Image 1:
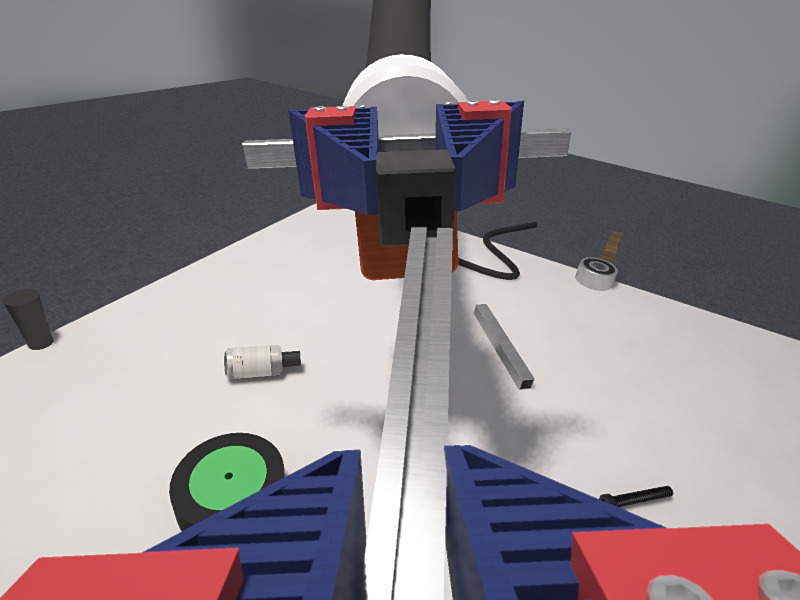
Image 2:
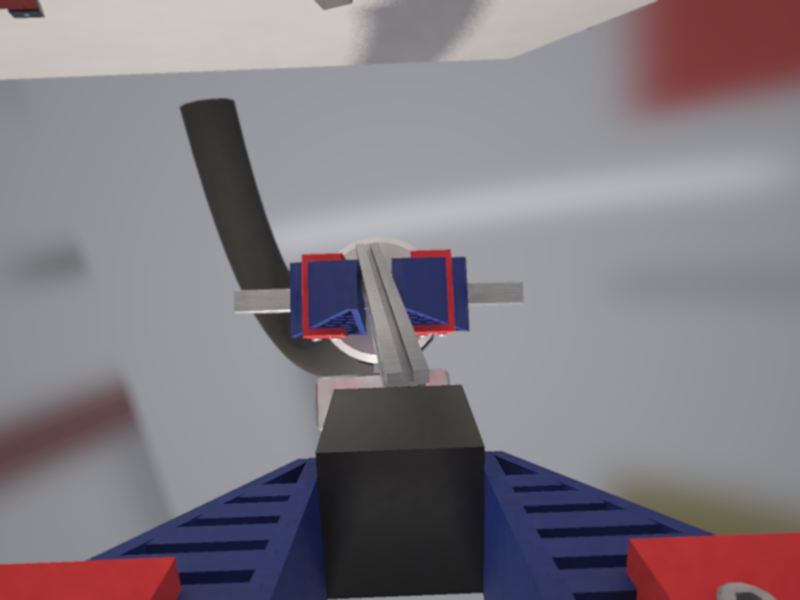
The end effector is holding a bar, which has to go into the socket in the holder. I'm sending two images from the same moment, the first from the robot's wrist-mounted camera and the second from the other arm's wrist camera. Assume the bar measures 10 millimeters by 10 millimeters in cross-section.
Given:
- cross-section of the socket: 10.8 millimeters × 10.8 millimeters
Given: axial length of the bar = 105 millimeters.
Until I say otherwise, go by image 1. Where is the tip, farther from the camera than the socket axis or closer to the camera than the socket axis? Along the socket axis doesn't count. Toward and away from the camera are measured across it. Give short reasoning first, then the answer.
Tip at (431, 244), socket at (423, 214)
Gap along the axis ≈ 24.9 mm
Pushed straight in, it lands at (424, 208)
Its miss has a component of 5.3 px closer to the camera
Scale that way ≈ 3.2 px/mm
Offset = 5.3 / 3.2 = 1.7 mm
Answer: Closer

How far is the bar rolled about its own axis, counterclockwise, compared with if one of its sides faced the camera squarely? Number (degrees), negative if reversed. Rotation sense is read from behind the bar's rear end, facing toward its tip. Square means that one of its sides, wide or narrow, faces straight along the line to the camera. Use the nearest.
3

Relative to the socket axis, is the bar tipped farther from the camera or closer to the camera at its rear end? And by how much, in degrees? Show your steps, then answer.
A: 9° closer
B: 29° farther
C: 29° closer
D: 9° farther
Tip at (431, 244)
50 mm back along its center line: (418, 417)
If it were straight, that would be at (459, 379)
The difference has a component of 35.5 px farther from the camera
At about 4.47 px/mm, that's 35.5 / 4.47 = 7.9 mm
Its rear end leans asin(7.9 / 50) = 9° that way, so its tip points closer to the camera
Answer: D

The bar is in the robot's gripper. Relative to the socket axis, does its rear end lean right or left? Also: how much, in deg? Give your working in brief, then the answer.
Tip at (431, 244)
50 mm back along its center line: (418, 417)
If it were straight, that would be at (459, 379)
The difference has a component of 49.2 px left
At about 6.07 px/mm, that's 49.2 / 6.07 = 8.1 mm
Its rear end leans asin(8.1 / 50) = 9° that way, so its tip points right
Answer: 9° left
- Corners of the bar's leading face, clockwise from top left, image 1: (411, 227), (452, 228), (451, 261), (412, 260)
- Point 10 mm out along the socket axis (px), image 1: (425, 227)
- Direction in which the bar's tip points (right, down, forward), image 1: [0.10, -0.68, 0.73]
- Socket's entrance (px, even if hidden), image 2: (411, 436)
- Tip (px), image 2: (408, 389)
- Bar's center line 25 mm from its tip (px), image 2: (393, 339)
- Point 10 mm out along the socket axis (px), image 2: (409, 412)
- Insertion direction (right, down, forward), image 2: [0.02, 0.22, -0.98]
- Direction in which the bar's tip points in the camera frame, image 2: [0.15, 0.39, -0.91]
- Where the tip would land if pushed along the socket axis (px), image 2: (413, 445)
